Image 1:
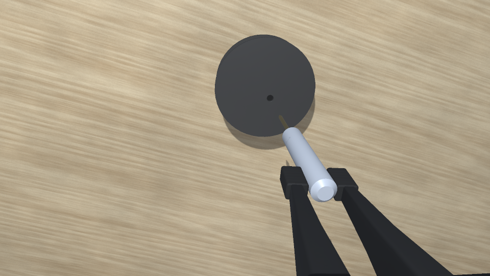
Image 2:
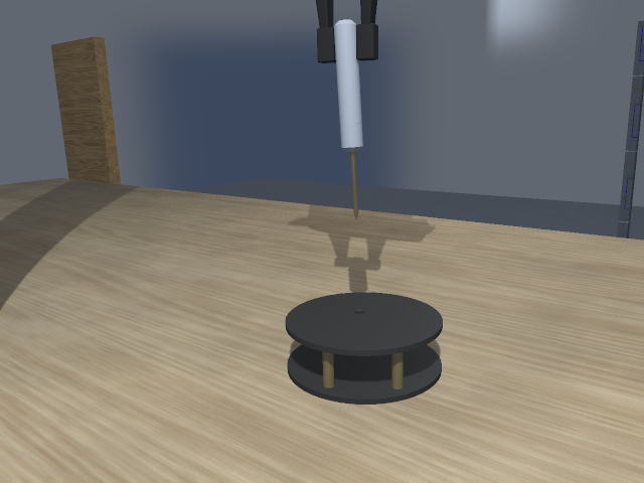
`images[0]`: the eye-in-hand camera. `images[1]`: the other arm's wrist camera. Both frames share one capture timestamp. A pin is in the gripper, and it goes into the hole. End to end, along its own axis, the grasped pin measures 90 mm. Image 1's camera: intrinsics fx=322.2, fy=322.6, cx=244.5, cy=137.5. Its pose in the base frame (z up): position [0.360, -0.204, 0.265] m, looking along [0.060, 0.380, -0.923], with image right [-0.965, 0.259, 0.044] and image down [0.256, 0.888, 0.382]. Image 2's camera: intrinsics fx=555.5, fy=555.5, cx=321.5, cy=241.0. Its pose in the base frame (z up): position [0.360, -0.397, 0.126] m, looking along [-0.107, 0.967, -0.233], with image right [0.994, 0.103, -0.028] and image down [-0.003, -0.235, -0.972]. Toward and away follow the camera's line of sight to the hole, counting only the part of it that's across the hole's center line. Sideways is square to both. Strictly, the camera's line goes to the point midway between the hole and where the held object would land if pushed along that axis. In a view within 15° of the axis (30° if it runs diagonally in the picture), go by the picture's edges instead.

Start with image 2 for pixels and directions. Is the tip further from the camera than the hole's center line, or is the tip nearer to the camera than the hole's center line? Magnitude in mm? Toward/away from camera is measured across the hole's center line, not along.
nearer, 2.2 mm
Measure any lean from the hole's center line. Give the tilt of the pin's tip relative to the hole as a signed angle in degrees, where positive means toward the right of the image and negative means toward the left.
+2.5°
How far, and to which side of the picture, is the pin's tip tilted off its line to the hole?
2.5° to the right
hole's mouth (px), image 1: [270, 98]
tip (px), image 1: [279, 115]
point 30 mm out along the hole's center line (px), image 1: [275, 110]
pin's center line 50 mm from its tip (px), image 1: [298, 148]
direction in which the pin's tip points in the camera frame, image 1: [-0.09, -0.38, 0.92]
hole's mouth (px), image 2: [359, 311]
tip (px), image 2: [356, 219]
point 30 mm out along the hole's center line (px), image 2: [358, 254]
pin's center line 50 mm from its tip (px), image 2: [350, 113]
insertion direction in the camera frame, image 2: [0.03, 0.97, 0.23]
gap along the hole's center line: 48.0 mm
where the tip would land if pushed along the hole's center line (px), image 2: [357, 313]
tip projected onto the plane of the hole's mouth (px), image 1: [270, 95]
